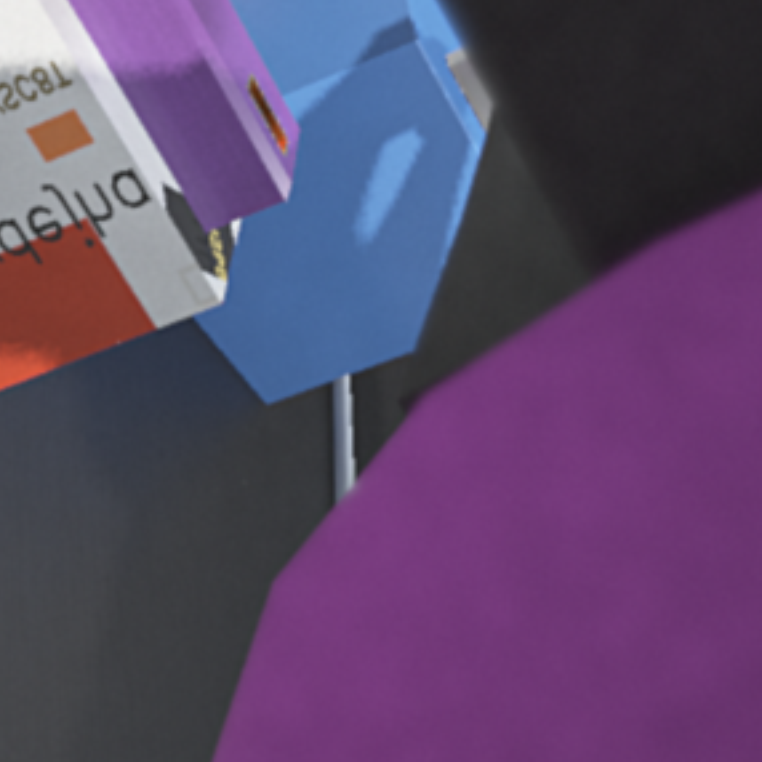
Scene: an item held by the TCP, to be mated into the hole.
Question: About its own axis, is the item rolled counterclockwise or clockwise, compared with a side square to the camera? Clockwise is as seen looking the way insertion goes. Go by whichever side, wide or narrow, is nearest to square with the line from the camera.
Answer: Counterclockwise
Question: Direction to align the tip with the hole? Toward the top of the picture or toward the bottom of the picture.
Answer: Up
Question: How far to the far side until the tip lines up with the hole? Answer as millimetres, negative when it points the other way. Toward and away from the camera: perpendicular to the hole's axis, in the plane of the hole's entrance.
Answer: 11.8
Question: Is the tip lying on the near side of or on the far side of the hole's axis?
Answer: Near side
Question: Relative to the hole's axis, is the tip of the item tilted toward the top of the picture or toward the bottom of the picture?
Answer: Down
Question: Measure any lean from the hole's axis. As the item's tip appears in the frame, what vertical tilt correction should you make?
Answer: Tip tilted up
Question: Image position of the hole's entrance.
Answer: (268, 114)
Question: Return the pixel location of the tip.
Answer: (465, 95)
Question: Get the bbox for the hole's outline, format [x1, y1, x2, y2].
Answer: [248, 76, 286, 153]
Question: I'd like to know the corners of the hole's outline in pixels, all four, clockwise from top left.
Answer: (252, 76), (286, 138), (283, 153), (248, 90)
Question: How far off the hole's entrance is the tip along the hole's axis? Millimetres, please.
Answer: 32.3 mm
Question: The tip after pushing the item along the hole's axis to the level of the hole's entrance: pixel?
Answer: (266, 176)
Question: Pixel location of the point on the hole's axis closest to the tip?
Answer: (451, 38)
